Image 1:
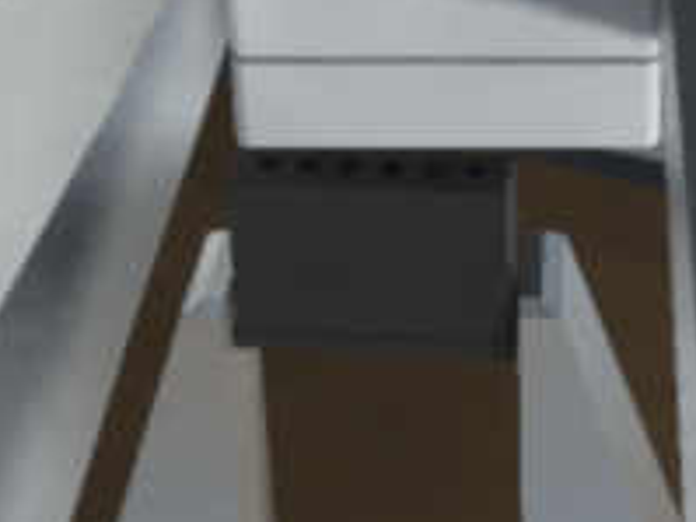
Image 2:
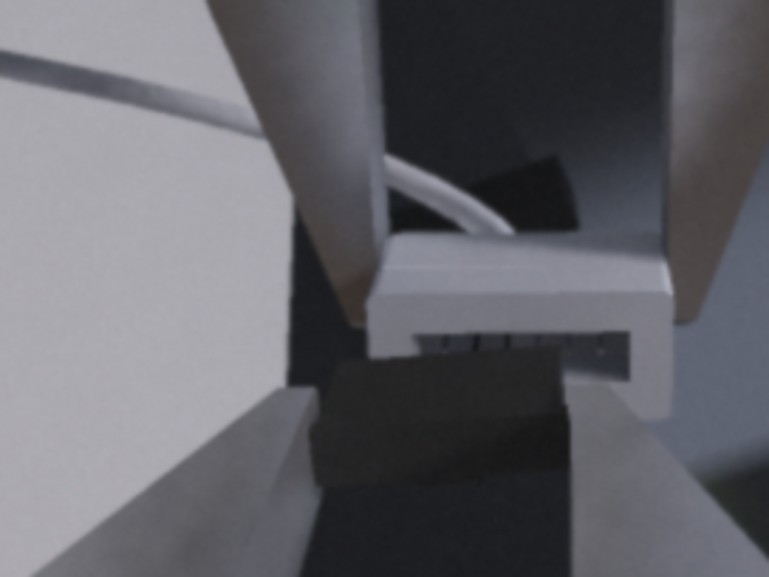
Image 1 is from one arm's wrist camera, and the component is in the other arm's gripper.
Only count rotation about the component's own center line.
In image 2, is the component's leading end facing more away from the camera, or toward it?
away

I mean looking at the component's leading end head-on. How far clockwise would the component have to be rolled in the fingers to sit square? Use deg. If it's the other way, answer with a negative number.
-4

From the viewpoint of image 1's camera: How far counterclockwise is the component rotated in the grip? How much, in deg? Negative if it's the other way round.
-4

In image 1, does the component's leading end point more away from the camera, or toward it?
toward

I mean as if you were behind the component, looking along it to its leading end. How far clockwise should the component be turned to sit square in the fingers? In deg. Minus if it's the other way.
4

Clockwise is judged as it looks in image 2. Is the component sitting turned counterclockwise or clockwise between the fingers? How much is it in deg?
counterclockwise, 4°
